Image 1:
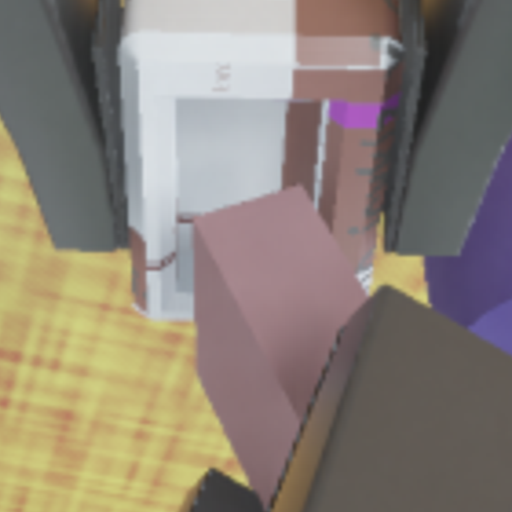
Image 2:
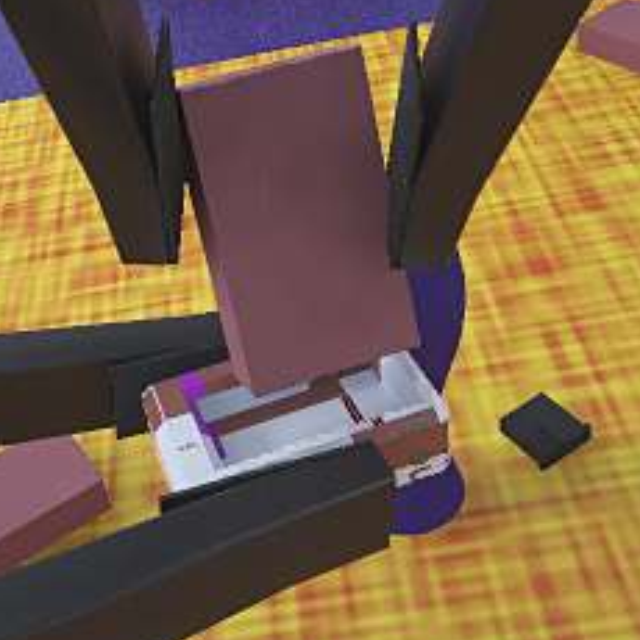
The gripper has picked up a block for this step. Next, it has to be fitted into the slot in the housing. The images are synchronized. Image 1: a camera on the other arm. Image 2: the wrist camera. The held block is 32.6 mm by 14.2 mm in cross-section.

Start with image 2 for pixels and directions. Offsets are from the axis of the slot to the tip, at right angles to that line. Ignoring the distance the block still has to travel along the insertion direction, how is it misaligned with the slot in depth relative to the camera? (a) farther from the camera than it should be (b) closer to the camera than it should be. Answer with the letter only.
a
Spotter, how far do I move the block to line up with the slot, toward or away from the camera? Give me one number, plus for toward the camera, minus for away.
+1.8 mm
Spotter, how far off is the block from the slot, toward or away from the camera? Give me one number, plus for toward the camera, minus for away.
-1.8 mm
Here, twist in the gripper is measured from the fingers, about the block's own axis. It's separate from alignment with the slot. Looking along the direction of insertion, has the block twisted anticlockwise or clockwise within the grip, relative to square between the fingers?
anticlockwise
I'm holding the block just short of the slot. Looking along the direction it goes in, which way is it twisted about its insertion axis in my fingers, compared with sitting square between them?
Counterclockwise
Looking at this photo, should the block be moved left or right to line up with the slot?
It should be moved left.
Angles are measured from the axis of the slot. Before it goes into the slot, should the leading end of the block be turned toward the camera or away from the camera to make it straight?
away
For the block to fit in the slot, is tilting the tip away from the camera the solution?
Yes
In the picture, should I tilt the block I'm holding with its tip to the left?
Yes
